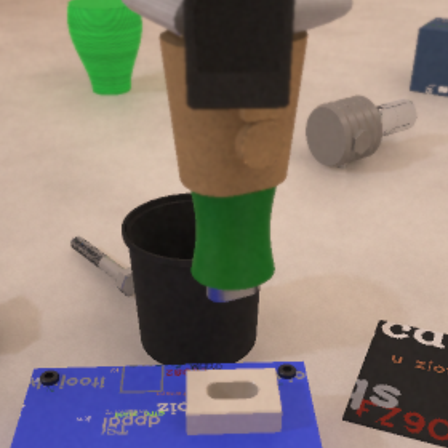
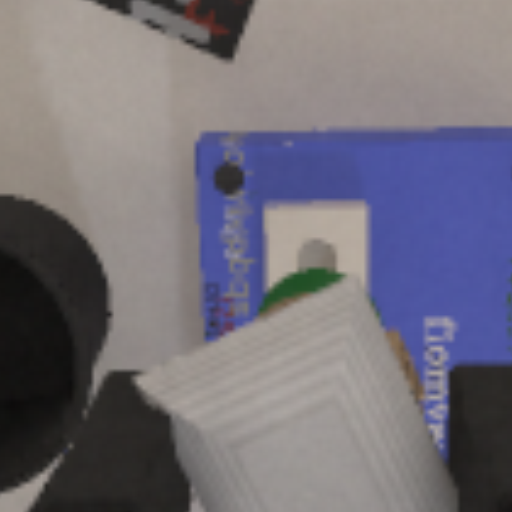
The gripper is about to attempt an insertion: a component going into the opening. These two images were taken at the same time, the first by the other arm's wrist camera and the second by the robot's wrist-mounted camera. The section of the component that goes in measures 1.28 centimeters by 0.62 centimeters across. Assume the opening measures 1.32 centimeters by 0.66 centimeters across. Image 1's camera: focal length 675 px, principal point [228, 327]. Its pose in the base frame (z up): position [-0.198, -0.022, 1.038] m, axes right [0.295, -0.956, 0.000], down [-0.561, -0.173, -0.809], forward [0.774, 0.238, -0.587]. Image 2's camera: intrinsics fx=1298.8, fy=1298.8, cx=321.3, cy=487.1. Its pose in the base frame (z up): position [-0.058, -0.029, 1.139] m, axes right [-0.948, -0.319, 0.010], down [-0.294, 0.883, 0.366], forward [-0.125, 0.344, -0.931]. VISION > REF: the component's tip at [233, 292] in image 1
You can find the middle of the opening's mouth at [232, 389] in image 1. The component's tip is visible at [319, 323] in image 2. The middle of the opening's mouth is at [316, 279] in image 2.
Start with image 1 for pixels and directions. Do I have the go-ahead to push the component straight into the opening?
No. Twist the component 24.2° clockwise, as seen from its tail end. Then push it straight in.
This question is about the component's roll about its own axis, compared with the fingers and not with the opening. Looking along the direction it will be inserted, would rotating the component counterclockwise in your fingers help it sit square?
No
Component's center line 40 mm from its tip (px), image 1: [233, 117]
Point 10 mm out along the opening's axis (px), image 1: [232, 358]
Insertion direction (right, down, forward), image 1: [0.00, 0.81, 0.59]
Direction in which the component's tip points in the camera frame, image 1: [0.00, 0.82, 0.58]
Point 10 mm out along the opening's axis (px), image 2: [317, 293]
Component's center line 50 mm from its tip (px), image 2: [317, 436]
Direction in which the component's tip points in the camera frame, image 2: [0.00, -0.37, 0.93]
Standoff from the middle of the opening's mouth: 29.5 mm
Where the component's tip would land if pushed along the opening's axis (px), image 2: [317, 279]
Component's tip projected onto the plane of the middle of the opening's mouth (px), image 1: [232, 390]
